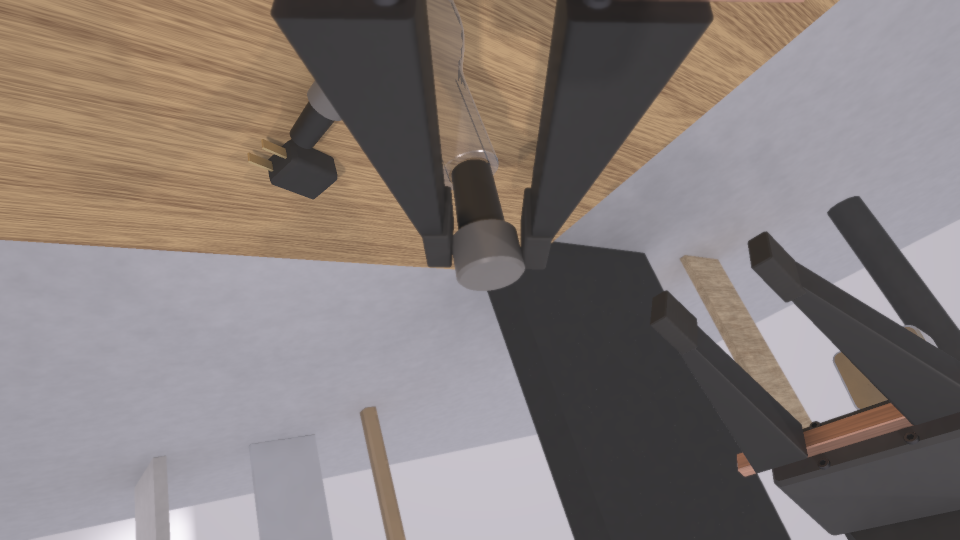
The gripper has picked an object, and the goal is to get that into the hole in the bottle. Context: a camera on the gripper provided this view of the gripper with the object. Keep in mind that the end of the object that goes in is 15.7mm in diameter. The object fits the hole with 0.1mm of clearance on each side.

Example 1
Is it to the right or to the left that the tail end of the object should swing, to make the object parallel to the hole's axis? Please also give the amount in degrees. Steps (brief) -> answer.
Leading end at (471, 172)
30 mm back along its center line: (485, 245)
If it were straight, that would be at (498, 243)
The difference has a component of 12.7 px to the left
At about 3.06 px/mm, that's 12.7 / 3.06 = 4.2 mm
Its tail end leans asin(4.2 / 30) = 8° that way, so its leading end points to the right
Final answer: 8 degrees right
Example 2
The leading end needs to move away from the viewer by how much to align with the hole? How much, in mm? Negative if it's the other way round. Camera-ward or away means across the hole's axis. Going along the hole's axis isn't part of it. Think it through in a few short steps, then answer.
Leading end at (471, 172), hole at (469, 172)
Gap along the axis ≈ 3.0 mm
Pushed straight in, it lands at (469, 166)
Its miss has a component of 5.9 px toward the viewer
Scale that way ≈ 1.66 px/mm
Offset = 5.9 / 1.66 = 3.6 mm
Final answer: 3.6
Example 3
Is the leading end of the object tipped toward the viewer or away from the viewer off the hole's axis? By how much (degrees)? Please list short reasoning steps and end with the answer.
If it were straight, the object would be seen about 55° from end-on
It's seen about 52° from end-on
Its tail end leans 55 - 52 = 3° toward the viewer, so its leading end points away from the viewer
Final answer: 3 degrees away
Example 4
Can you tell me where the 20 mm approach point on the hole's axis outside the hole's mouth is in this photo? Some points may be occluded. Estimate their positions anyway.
(486, 217)
